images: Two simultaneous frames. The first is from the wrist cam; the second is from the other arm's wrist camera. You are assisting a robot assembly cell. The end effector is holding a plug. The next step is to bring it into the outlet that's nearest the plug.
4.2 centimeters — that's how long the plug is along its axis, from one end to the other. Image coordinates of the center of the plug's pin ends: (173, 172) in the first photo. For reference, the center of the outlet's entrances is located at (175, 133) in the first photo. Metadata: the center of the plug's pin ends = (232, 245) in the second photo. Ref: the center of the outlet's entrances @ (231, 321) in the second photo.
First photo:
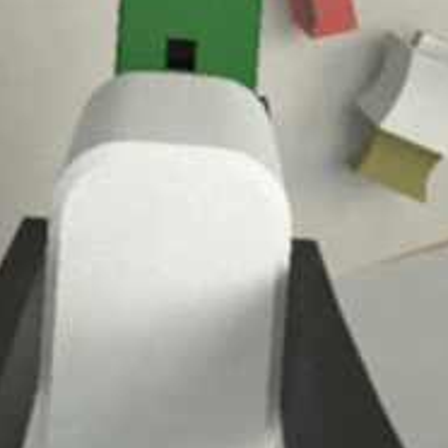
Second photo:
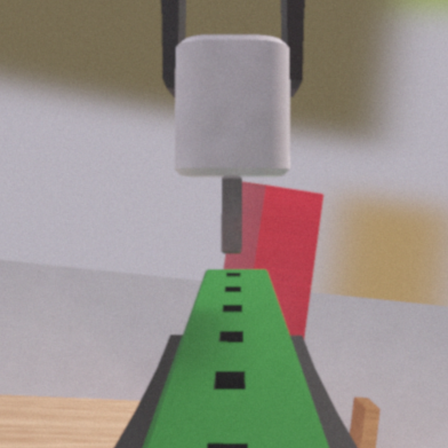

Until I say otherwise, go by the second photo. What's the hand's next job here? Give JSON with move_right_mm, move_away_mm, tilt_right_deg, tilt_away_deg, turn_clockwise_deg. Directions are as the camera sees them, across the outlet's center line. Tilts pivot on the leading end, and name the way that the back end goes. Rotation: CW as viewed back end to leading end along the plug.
{"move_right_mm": 0.0, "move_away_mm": 0.0, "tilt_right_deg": 0, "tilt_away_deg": 0, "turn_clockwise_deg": 0}
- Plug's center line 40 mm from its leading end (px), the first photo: (163, 324)
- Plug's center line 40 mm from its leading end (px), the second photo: (232, 66)
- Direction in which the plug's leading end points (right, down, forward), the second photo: [0.00, 0.99, -0.10]
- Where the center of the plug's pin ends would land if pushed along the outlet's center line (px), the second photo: (231, 321)
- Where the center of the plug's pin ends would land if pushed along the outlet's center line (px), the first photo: (175, 133)
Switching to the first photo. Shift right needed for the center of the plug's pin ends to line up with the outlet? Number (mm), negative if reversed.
0.0
